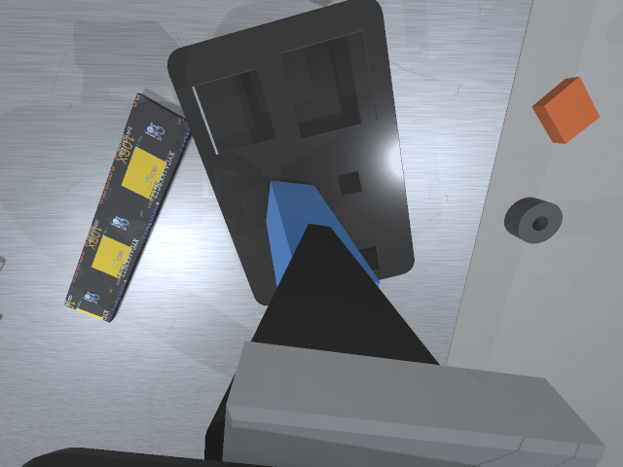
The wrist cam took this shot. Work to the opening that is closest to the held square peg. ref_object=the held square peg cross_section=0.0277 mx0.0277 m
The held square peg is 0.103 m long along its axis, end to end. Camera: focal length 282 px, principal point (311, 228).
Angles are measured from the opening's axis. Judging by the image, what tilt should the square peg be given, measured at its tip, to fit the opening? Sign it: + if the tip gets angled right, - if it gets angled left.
11°
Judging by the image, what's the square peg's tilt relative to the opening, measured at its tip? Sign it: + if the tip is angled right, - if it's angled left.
-11°
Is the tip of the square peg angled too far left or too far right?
Too far left
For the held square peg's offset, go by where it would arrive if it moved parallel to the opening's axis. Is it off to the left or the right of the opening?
right
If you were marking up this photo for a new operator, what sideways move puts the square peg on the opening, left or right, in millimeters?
Left, 15.5 mm
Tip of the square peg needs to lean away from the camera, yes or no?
Yes
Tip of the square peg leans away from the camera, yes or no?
No
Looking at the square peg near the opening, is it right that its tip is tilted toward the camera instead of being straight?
Yes
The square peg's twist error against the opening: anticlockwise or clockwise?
The twist error is clockwise.
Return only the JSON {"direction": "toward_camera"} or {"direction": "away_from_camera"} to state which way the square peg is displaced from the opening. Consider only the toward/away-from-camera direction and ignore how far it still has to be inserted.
{"direction": "toward_camera"}
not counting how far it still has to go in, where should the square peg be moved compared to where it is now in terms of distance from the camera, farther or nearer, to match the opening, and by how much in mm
farther, 7.7 mm
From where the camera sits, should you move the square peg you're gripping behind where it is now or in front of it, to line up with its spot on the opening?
Behind
